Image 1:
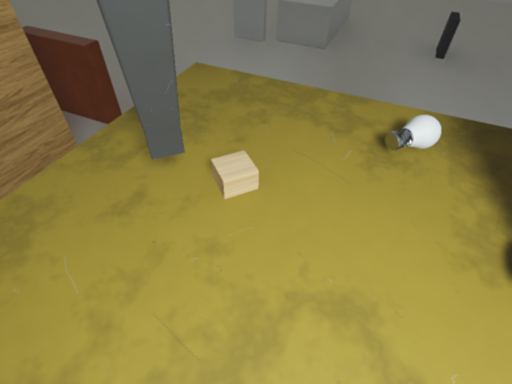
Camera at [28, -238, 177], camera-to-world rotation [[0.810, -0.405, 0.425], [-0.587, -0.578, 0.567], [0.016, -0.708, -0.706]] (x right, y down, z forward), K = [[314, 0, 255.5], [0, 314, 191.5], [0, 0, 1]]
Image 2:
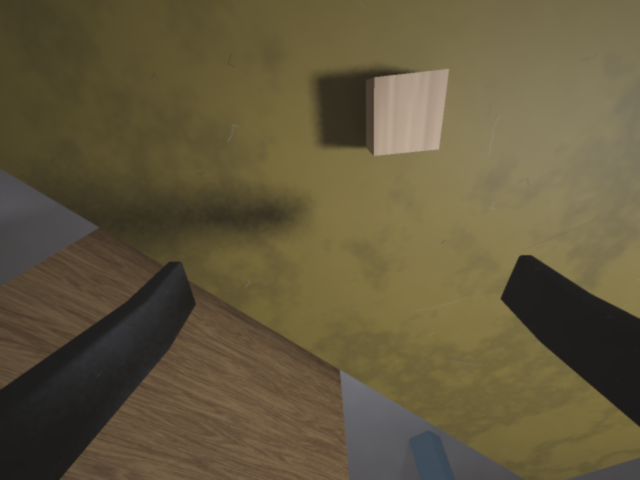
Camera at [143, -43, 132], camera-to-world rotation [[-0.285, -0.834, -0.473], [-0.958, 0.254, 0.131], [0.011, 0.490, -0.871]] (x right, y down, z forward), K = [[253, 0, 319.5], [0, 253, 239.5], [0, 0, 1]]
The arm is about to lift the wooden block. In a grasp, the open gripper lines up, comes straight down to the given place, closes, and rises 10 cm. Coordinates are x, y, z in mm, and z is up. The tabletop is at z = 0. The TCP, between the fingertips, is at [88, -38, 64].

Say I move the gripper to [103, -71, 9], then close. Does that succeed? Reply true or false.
false
